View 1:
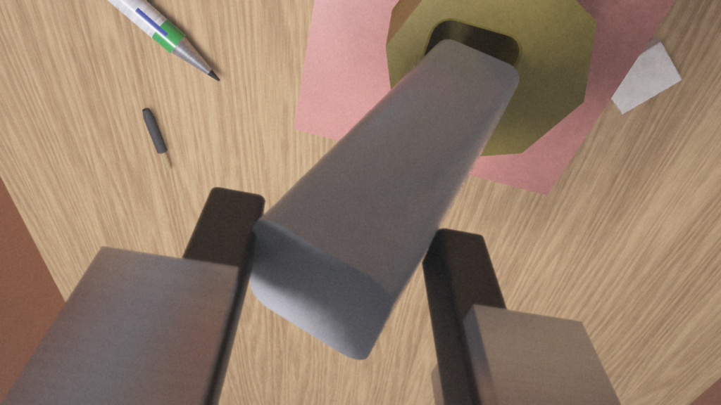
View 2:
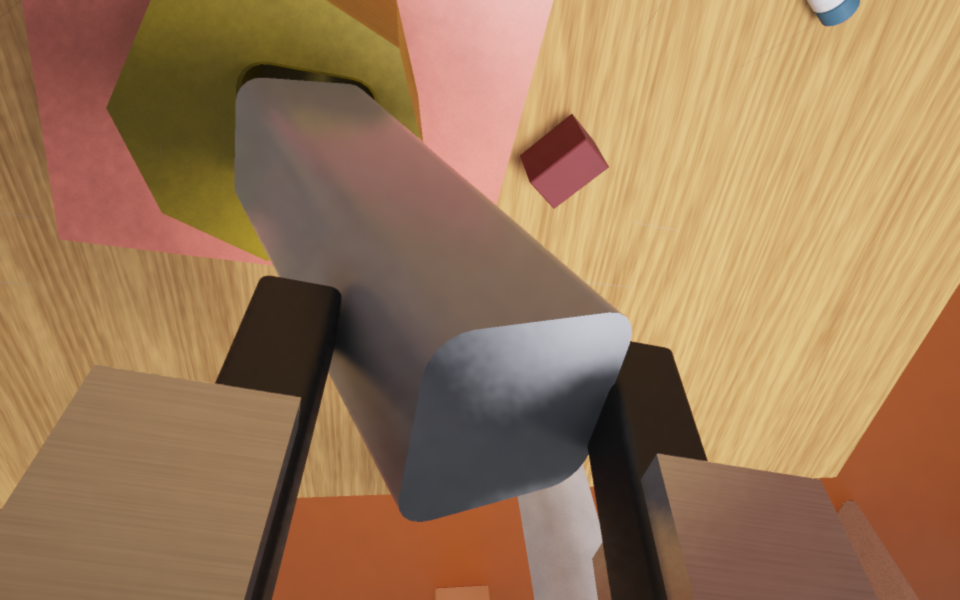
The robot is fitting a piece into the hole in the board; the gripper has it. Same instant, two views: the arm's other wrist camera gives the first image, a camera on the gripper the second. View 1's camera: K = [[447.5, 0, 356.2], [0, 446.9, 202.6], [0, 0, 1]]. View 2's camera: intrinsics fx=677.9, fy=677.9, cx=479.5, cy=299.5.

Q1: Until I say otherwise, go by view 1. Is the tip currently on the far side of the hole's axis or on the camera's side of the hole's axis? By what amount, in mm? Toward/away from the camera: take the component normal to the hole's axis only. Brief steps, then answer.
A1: View 1: tip at [464, 91], hole at [464, 72]
View 2: tip at [302, 146], hole at [306, 136]
Let g be the gap along the axis, d the offset away from view 1's camera, and s the offset to the right in view 1
s ≈ -1.4 mm
In view 1 it looks 7.0 mm out along the axis: 0.39 g + 0.92 d + 0.01 s = 7.0
In view 2 it looks 2.7 mm out along the axis: 0.42 g - 0.72 d + 0.55 s = 2.7
Solving: g = 12.4 mm, d = 2.4 mm
Answer: 2.4 mm to the far side
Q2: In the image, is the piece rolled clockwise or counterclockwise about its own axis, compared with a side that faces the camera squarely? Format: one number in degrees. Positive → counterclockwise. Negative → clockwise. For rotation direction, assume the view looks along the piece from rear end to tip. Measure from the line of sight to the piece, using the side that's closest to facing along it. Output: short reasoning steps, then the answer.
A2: Across its tip, its midline runs from [425, 74] to [504, 110]
Square to the camera, that would run from [428, 66] to [499, 117]
So it's rolled about 12° counterclockwise
Answer: 12
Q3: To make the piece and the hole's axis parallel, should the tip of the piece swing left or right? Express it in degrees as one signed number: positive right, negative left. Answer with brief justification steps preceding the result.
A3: Tip at [464, 91]
50 mm back along its center line: [413, 160]
If it were straight, that would be at [476, 165]
The difference has a component of 61.4 px left
At about 3.44 px/mm, that's 61.4 / 3.44 = 17.8 mm
Its rear end leans asin(17.8 / 50) = 21° that way, so its tip points right
Answer: -21
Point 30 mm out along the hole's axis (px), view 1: [471, 106]
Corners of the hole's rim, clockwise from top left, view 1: [437, 16], [526, 41], [488, 120], [409, 99]
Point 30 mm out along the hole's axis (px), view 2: [294, 189]
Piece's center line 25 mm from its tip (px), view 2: [333, 185]
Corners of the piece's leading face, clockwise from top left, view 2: [236, 75], [371, 85], [357, 205], [233, 207]
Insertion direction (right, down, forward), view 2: [-0.11, -0.61, 0.79]
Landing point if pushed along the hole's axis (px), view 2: [307, 126]
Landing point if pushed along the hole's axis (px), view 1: [461, 78]
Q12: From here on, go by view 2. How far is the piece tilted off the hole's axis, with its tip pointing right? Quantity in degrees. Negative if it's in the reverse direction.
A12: -19
